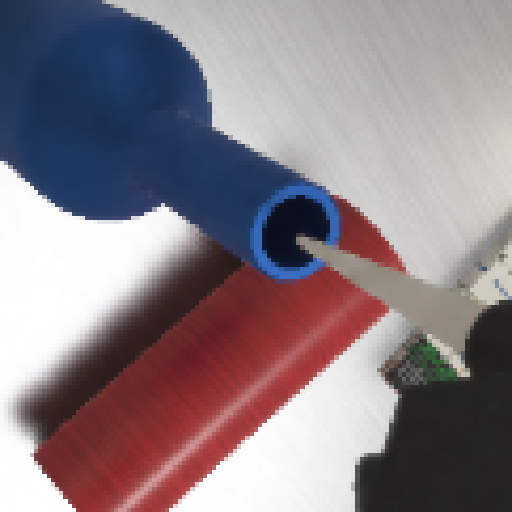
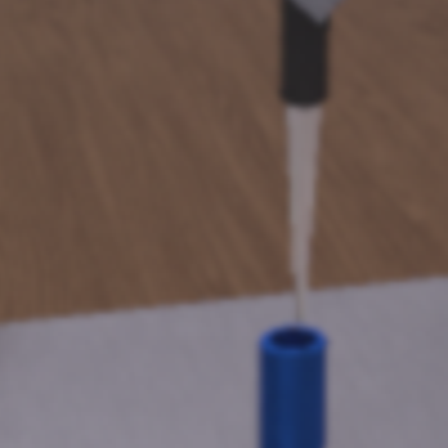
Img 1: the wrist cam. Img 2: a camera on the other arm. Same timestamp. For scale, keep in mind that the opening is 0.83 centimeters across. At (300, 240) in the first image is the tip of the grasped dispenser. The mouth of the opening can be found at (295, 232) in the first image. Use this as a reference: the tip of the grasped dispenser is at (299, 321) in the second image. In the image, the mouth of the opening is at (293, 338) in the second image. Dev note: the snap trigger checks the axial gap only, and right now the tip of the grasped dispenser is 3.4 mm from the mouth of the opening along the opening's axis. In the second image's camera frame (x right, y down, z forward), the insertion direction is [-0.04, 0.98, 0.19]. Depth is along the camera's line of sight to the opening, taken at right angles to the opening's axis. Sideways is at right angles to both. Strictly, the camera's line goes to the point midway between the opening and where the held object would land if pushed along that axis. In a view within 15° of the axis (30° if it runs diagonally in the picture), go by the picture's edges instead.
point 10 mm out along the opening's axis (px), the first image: (339, 259)
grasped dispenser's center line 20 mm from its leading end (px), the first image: (392, 287)
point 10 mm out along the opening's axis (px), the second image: (294, 281)
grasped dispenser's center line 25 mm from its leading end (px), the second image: (302, 178)
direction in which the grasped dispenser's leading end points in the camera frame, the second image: [-0.04, 0.97, 0.25]
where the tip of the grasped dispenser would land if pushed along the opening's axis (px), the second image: (299, 340)
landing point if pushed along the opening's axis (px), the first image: (286, 231)
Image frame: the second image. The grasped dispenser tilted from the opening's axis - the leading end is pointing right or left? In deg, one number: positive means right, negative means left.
0
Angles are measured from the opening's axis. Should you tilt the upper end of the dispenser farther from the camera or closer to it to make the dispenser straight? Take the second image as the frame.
farther
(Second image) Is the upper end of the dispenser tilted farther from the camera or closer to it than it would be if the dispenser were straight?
closer
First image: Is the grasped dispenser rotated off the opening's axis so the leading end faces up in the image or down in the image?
down
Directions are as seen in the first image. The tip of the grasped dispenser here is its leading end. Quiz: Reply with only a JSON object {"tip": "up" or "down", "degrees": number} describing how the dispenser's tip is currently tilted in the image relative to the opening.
{"tip": "down", "degrees": 2}
